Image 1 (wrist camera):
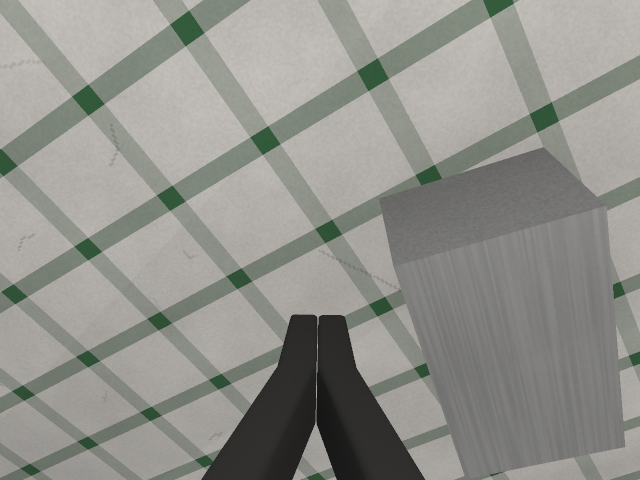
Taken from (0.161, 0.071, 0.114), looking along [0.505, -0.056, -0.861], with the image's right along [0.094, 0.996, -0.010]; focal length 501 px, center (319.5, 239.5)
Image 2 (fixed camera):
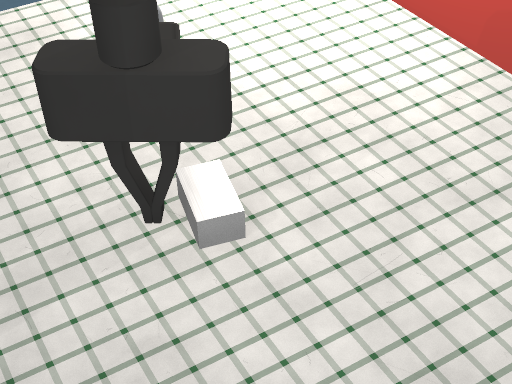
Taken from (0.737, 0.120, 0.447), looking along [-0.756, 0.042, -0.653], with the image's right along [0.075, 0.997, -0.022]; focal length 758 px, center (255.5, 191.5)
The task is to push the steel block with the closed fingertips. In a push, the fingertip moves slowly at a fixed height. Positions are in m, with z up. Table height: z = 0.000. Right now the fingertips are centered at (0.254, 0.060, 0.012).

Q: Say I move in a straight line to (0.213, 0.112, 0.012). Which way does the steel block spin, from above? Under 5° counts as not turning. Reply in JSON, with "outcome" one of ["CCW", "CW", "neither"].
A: {"outcome": "CW"}

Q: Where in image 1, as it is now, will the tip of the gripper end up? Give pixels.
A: (530, 195)

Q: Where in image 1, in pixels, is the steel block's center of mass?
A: (502, 322)

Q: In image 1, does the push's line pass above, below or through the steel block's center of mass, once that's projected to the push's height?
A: Above it
